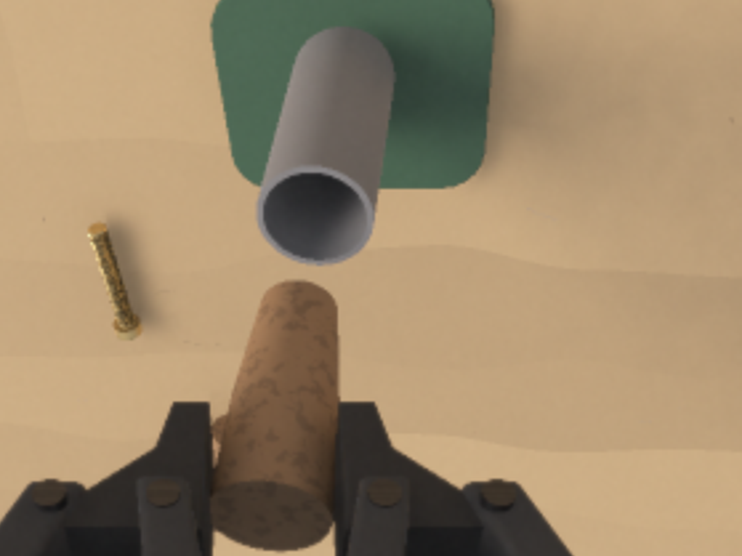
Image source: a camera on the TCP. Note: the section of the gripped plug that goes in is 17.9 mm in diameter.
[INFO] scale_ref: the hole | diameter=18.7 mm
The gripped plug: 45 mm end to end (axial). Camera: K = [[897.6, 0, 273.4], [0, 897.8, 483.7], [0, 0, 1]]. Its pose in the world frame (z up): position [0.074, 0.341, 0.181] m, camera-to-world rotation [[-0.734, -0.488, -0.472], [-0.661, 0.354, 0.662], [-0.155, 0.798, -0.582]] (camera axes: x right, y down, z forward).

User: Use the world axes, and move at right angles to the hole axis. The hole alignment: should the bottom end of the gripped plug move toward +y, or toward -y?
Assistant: -y
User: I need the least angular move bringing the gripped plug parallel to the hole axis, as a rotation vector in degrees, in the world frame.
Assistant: [-1, 2, 0]
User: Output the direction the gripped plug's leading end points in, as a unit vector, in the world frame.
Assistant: [0.04, 0.02, -1.00]
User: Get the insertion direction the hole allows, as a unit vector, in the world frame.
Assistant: [0.00, 0.00, -1.00]
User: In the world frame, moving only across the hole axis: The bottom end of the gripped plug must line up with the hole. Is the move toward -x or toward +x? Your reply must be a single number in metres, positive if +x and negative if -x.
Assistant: 0.0063
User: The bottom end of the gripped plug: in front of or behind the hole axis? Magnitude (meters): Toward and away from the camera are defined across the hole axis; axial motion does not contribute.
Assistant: behind, 0.0103 m
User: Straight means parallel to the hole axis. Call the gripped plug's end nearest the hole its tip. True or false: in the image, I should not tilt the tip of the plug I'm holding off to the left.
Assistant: True
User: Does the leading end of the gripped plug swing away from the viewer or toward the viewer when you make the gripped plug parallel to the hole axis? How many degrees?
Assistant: 0 degrees
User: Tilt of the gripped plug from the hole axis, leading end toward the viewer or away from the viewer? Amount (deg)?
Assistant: 0 degrees
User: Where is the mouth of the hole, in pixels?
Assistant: [314, 218]
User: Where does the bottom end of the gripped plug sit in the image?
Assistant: [299, 309]
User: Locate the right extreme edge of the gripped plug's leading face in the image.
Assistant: [337, 316]
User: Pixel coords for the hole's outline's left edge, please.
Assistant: [263, 207]
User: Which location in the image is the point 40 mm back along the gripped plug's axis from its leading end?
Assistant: [272, 492]
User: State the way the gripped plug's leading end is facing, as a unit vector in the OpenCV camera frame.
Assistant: [0.12, -0.81, 0.58]
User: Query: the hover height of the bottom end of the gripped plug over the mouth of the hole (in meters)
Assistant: 0.0127 m
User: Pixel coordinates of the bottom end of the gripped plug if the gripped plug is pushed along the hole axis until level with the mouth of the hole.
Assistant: [308, 263]
